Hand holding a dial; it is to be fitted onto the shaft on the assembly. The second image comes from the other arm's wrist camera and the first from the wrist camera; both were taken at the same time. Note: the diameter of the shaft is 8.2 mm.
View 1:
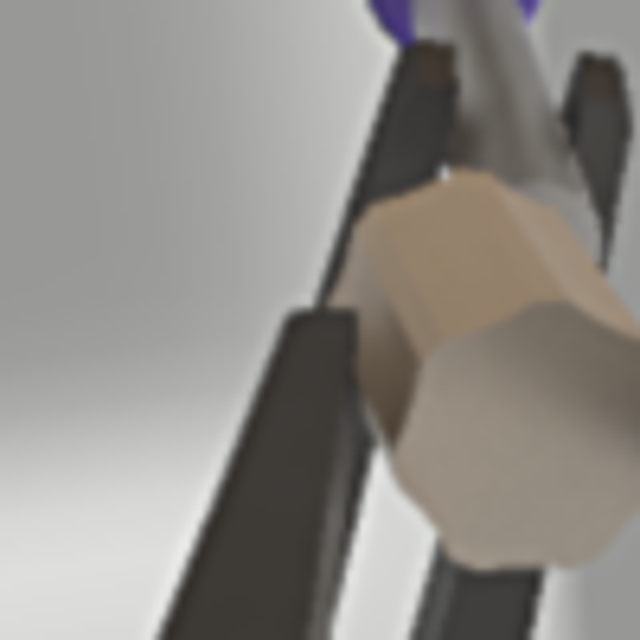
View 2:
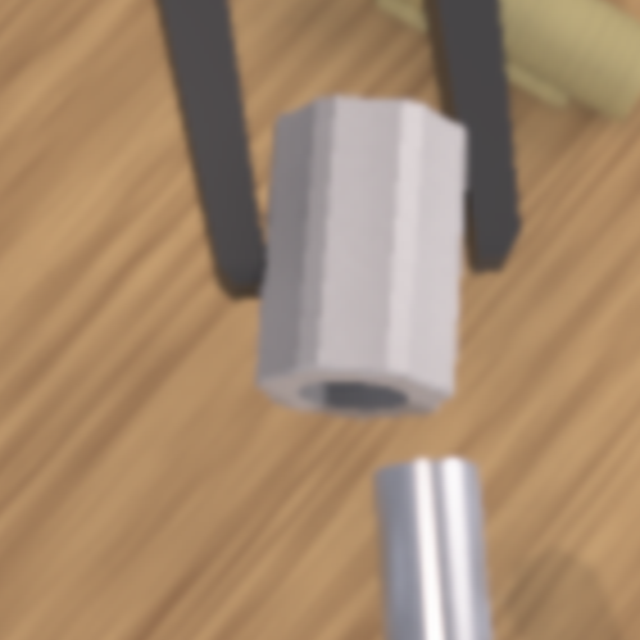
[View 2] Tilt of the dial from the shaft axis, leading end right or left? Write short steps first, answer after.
Leading end at (353, 395)
20 mm back along its center line: (369, 147)
If it were straight, that would be at (337, 145)
The difference has a component of 31.6 px right
At about 12.87 px/mm, that's 31.6 / 12.87 = 2.5 mm
Its rear end leans asin(2.5 / 20) = 7° that way, so its leading end points left
=> left
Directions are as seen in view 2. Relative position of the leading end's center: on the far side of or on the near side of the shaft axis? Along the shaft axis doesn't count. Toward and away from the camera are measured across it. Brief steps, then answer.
View 2: leading end at (353, 395), shaft at (424, 471)
View 1: leading end at (456, 294), shaft at (534, 247)
Let g be the gap along the axis, d the offset away from view 2's camera, and s the offset to the right in view 2
s ≈ -5.0 mm
In view 2 it looks 6.1 mm out along the axis: 0.98 g - 0.2 d = 6.1
In view 1 it looks 1.3 mm out along the axis: 0.36 g - 0.87 d + 0.35 s = 1.3
Solving: g = 6.0 mm, d = -1.0 mm
=> near side
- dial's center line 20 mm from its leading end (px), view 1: (533, 431)
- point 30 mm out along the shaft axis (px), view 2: (398, 98)
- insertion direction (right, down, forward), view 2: [0.07, 0.98, -0.21]
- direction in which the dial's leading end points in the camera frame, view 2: [-0.05, 0.97, -0.23]
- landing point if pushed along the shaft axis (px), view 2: (358, 473)
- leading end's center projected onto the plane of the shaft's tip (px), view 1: (448, 257)
